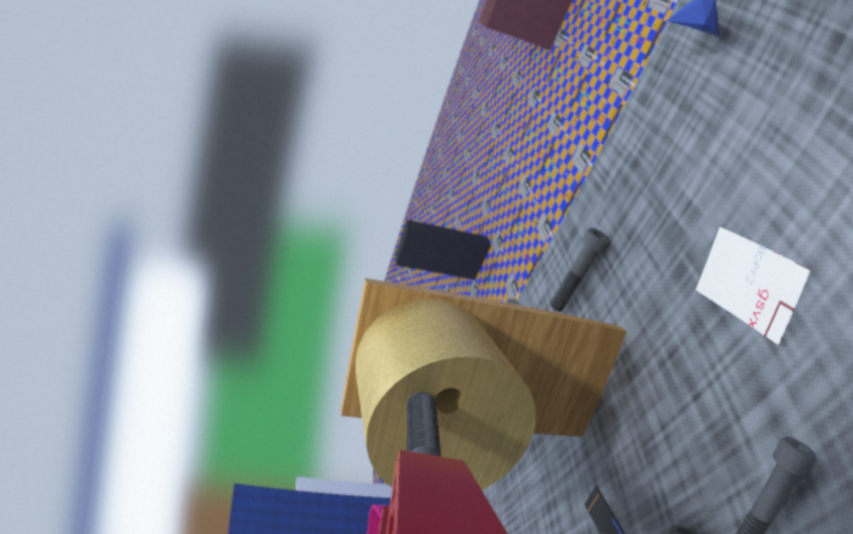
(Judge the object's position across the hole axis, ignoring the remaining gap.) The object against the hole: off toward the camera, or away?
toward the camera
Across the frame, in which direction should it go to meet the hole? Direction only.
right
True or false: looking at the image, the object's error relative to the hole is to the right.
False
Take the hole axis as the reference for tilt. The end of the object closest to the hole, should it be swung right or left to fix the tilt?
It should be swung left.
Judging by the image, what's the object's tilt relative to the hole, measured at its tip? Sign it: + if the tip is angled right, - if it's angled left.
9°
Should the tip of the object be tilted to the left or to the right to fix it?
The tip should be tilted to the left.
